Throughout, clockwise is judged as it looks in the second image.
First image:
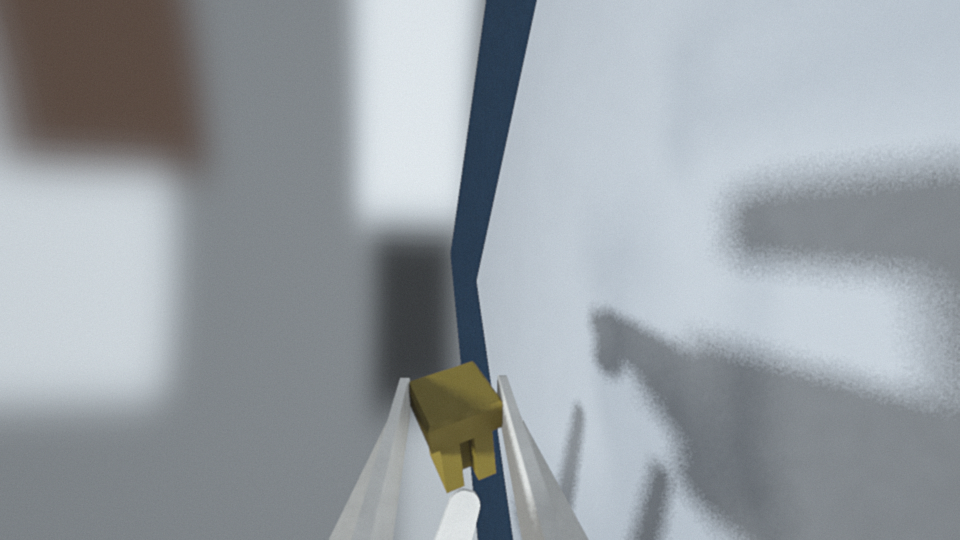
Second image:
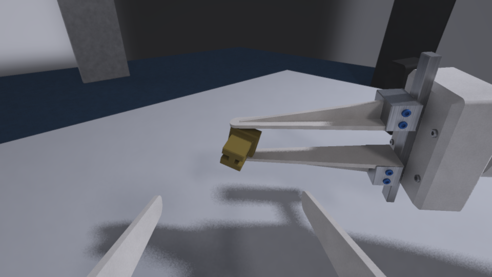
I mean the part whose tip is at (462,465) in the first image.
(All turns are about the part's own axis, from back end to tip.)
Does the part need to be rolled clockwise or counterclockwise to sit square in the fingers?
Counterclockwise

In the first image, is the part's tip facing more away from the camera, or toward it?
Away

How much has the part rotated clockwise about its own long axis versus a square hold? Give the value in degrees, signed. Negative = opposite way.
20
